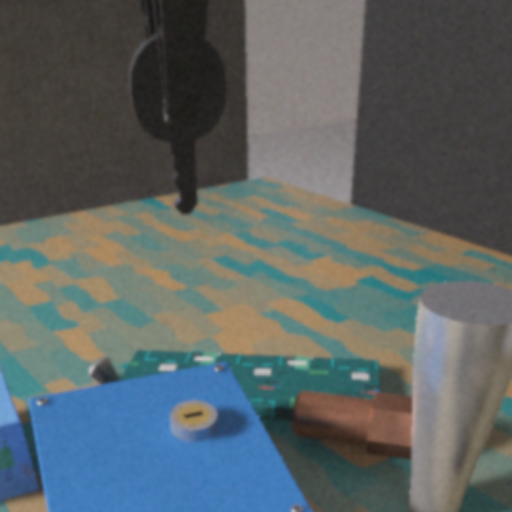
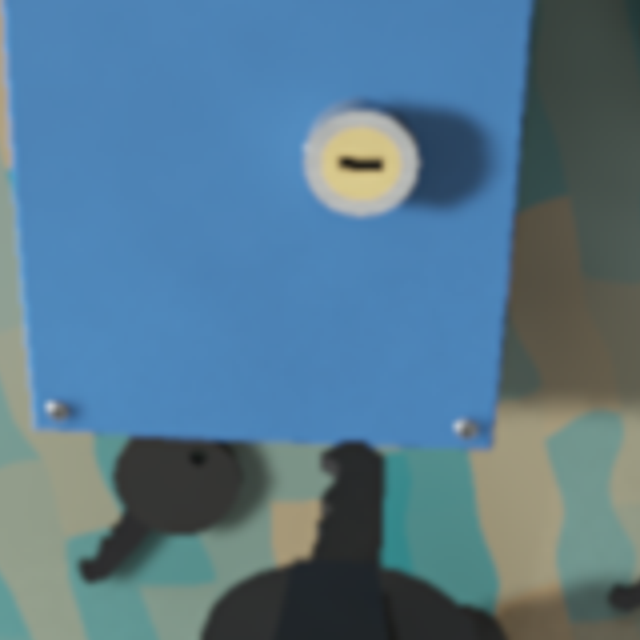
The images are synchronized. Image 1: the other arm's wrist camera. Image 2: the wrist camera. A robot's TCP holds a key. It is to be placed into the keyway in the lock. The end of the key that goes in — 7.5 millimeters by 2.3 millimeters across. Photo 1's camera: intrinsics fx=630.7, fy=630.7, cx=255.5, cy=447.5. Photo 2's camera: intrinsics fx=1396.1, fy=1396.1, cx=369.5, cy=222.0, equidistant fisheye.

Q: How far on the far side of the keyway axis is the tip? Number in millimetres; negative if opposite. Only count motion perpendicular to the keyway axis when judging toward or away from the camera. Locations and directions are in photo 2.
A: 0.4

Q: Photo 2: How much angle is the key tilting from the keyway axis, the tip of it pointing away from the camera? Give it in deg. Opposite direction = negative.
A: -2

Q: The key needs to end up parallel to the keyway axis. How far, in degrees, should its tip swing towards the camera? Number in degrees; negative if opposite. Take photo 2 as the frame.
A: -2
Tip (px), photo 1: (185, 213)
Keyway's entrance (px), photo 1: (193, 414)
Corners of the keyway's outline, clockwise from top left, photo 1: (183, 414), (201, 411), (203, 414), (185, 418)
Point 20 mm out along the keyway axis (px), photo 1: (191, 374)
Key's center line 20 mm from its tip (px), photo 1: (181, 147)
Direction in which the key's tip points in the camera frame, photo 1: [-0.02, 0.70, 0.71]
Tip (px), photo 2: (354, 447)
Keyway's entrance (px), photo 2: (361, 164)
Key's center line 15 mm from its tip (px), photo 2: (348, 530)
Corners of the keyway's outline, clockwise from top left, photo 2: (338, 156), (384, 158), (383, 172), (337, 170)
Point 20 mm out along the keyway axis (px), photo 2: (359, 214)
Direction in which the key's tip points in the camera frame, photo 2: [0.03, -0.46, 0.89]
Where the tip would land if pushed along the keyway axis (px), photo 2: (363, 166)
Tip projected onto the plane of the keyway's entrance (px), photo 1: (195, 415)
